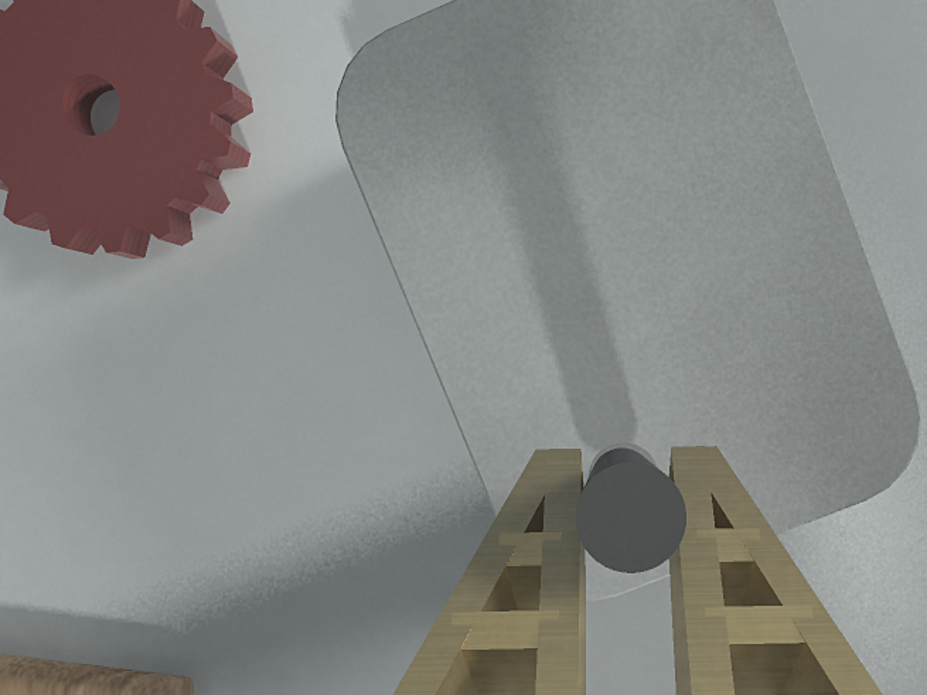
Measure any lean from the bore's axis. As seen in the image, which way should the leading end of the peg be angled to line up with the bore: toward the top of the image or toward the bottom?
top
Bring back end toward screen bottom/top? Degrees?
Toward screen bottom, 3°
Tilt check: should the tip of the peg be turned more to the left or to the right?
right
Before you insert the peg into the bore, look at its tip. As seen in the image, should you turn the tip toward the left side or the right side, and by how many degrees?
The right side, 2 degrees
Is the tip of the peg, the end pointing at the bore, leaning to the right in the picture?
No
